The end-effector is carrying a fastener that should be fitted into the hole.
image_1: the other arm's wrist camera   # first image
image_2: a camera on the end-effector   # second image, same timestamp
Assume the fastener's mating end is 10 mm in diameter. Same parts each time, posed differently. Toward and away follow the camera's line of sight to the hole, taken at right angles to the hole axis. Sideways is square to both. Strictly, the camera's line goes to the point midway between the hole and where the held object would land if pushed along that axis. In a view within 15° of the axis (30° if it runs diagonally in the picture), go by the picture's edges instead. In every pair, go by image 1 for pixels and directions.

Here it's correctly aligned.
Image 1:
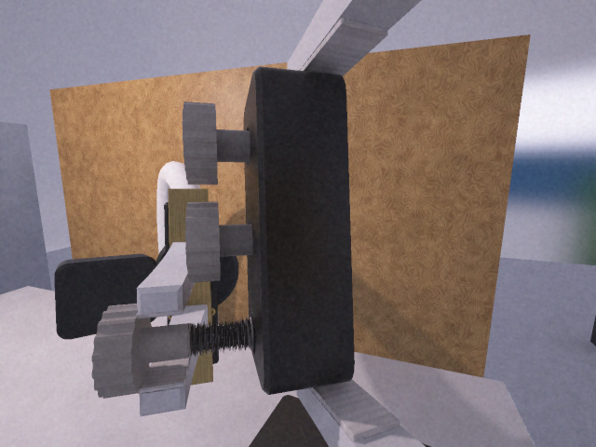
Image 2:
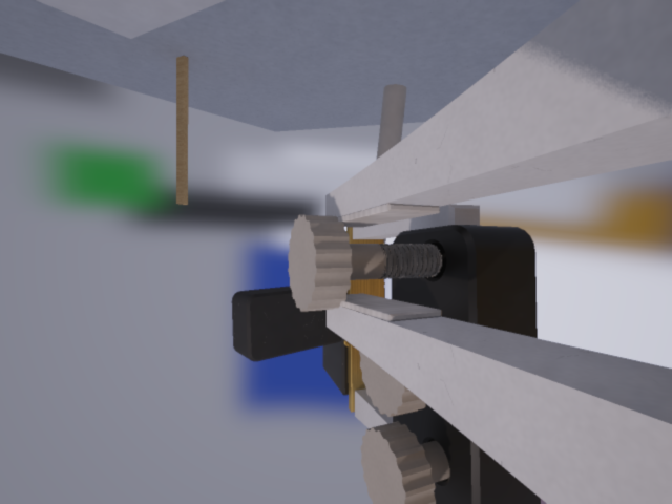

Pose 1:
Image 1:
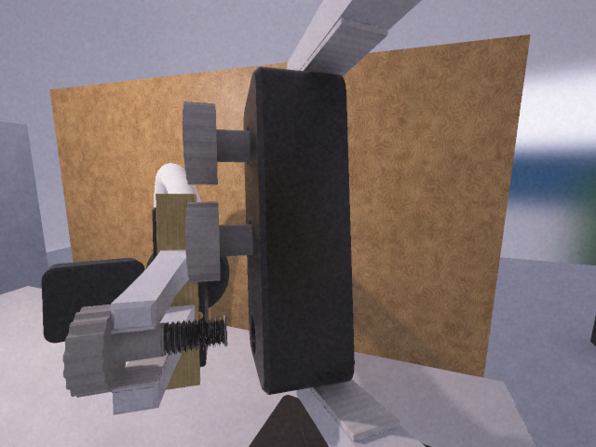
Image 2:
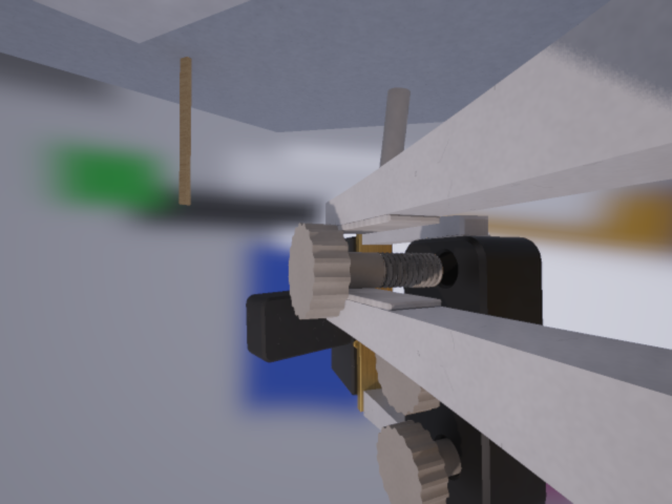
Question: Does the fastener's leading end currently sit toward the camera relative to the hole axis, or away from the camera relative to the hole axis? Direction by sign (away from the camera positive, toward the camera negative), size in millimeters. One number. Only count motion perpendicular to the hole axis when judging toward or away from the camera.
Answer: 4.2

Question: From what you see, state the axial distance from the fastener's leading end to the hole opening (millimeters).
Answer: 8.0 mm
